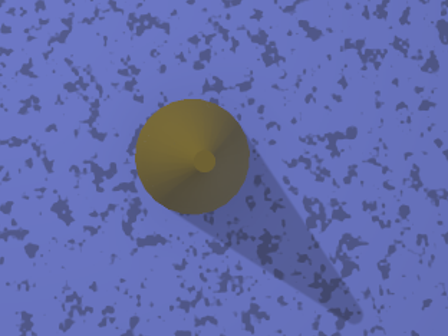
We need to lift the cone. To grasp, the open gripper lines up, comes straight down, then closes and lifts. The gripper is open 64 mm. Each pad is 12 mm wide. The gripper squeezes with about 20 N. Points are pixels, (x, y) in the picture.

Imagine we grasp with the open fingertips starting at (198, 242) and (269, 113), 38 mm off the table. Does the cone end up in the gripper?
No.
